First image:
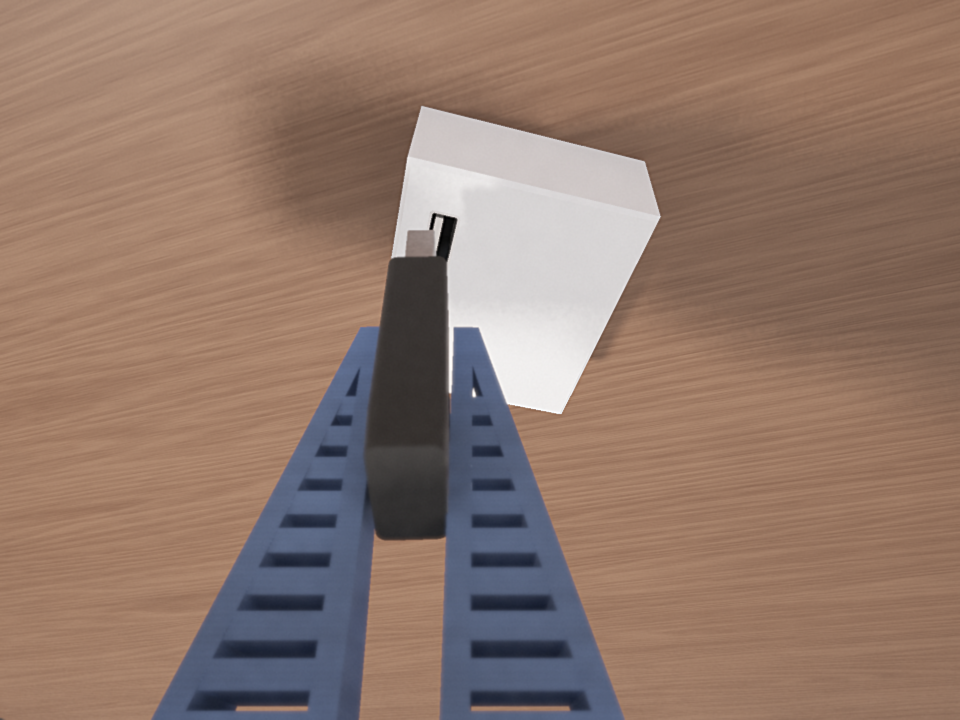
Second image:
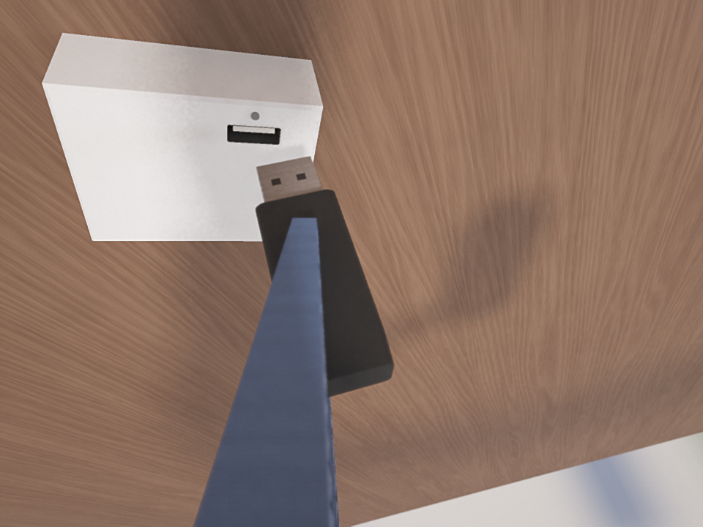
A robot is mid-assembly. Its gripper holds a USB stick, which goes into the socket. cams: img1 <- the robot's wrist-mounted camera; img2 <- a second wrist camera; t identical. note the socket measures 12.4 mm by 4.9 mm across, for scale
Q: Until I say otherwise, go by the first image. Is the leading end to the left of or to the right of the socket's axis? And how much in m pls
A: 0.0023 m left
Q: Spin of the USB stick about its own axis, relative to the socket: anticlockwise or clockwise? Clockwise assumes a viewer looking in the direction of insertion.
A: Anticlockwise
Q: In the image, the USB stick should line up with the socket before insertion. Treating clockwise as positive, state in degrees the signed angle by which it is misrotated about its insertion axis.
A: -13°
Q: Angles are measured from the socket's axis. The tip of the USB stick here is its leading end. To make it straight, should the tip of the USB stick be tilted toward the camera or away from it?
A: The tip should be tilted 7° toward the camera.
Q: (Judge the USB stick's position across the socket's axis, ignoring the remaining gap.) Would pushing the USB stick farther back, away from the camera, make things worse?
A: No
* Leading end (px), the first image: (422, 261)
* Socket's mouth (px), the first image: (439, 242)
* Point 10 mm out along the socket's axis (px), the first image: (434, 273)
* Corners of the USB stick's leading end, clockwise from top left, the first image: (407, 229), (434, 229), (437, 291), (411, 292)
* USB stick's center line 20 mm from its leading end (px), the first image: (418, 331)
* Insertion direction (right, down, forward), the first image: [0.05, -0.70, 0.71]
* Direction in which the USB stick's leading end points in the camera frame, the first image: [-0.04, -0.63, 0.78]
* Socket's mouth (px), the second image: (254, 134)
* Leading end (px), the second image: (284, 167)
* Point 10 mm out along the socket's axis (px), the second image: (256, 162)
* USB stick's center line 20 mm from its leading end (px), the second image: (305, 239)
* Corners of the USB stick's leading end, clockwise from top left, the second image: (255, 165), (310, 154), (311, 169), (258, 180)
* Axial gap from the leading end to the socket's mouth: 0.0147 m
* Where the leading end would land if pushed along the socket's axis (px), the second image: (278, 127)
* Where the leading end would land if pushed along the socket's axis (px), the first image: (431, 215)
